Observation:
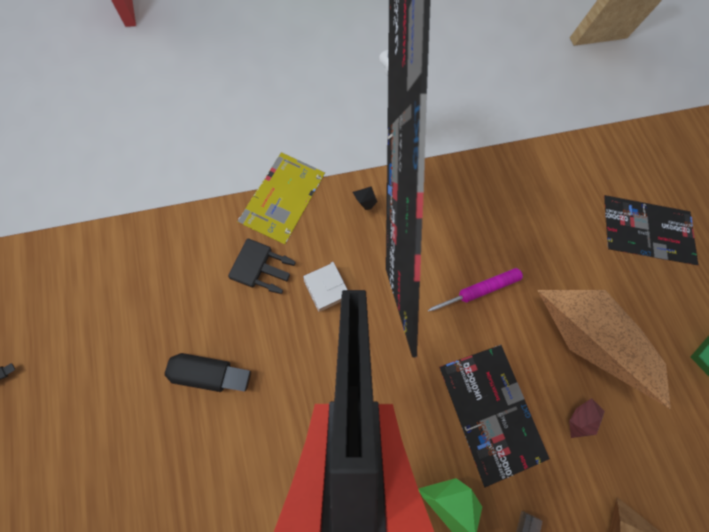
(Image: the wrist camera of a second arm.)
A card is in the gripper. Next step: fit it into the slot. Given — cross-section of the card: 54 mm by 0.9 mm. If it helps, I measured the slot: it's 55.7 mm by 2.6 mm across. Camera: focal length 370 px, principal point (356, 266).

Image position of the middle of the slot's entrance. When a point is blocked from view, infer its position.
(353, 349)
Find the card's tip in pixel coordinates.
(396, 301)
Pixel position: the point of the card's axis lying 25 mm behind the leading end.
(398, 194)
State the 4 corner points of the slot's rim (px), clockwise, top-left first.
(349, 292), (358, 292), (362, 457), (345, 457)
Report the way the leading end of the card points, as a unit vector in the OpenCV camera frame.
[0.01, 0.96, 0.26]
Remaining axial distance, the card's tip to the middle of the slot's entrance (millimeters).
7 mm
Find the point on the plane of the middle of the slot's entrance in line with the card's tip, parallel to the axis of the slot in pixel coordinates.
(395, 327)
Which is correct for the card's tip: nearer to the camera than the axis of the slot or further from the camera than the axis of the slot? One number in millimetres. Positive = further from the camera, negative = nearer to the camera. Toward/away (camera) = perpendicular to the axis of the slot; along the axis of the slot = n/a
10
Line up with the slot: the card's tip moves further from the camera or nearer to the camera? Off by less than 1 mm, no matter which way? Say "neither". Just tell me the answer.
nearer
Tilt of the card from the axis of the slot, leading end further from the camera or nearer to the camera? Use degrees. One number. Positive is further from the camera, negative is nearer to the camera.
-7.5
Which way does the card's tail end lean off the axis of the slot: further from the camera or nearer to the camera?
further
